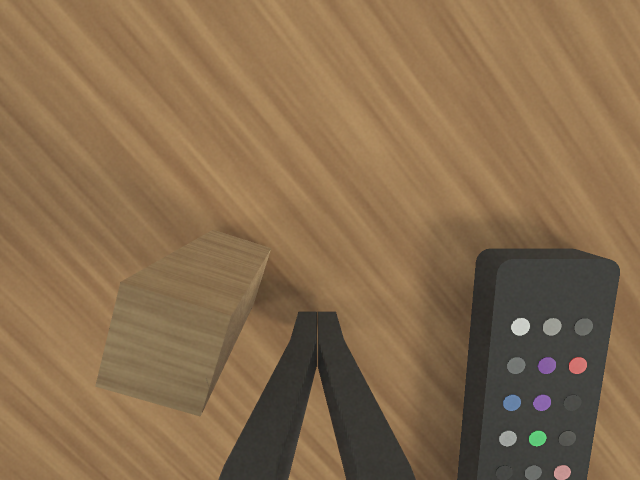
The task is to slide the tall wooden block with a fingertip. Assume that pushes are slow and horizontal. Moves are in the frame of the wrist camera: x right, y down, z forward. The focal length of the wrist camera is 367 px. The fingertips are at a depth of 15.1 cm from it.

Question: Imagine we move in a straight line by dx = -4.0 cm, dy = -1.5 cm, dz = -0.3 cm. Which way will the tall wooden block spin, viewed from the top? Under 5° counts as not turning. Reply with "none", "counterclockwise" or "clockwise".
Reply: clockwise
